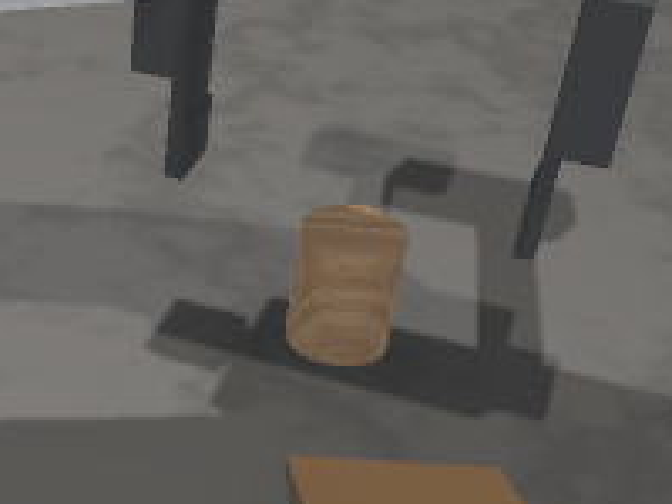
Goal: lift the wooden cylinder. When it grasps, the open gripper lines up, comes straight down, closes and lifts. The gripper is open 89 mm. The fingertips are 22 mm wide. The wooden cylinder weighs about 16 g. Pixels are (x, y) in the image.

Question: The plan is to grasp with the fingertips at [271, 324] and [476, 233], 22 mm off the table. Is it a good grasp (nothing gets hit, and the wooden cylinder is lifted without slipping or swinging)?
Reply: Yes
